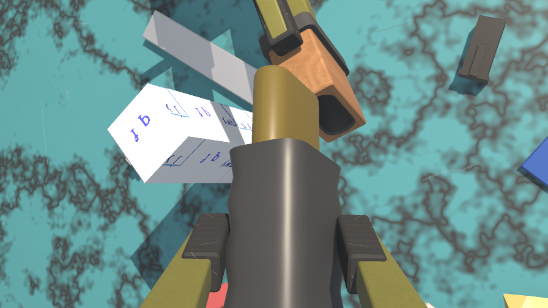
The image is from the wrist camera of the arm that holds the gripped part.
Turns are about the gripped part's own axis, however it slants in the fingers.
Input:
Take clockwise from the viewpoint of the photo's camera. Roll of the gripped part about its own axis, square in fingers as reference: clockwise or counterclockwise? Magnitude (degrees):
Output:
29° counterclockwise
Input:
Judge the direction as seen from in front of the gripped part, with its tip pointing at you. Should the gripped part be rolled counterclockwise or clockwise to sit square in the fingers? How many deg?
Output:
29° counterclockwise
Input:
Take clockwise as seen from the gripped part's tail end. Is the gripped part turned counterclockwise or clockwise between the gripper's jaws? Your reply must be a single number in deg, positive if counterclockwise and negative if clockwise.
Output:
29
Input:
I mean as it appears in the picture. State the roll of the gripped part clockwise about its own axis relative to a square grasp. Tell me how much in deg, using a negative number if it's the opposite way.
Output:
-29
